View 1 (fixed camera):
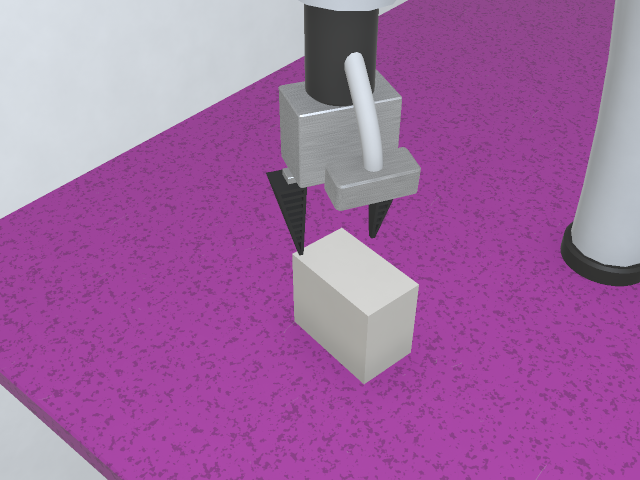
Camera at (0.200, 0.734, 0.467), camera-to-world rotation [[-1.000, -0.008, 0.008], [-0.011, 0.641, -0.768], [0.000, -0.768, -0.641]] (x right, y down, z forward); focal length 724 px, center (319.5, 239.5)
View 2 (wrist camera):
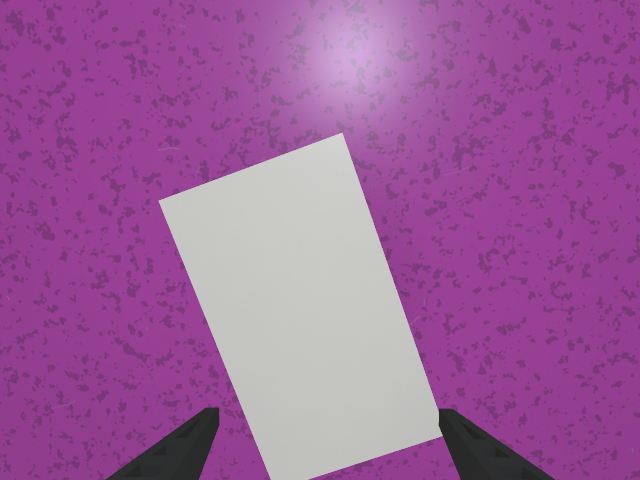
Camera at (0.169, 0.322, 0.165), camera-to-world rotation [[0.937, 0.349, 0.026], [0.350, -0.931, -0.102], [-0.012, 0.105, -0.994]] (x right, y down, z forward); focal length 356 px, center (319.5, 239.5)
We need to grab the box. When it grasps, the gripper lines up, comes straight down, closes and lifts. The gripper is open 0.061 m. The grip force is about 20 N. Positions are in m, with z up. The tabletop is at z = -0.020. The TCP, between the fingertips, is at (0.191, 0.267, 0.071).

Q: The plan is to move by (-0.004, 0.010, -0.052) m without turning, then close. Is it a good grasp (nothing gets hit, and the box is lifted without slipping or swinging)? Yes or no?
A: No

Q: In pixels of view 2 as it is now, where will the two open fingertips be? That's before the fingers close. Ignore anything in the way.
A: (254, 318) and (400, 318)

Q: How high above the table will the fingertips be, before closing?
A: 0.040 m

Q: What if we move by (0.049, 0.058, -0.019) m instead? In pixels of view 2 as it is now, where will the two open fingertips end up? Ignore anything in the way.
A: (440, 272) and (633, 272)

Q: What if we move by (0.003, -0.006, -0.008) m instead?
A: (231, 420) and (433, 421)
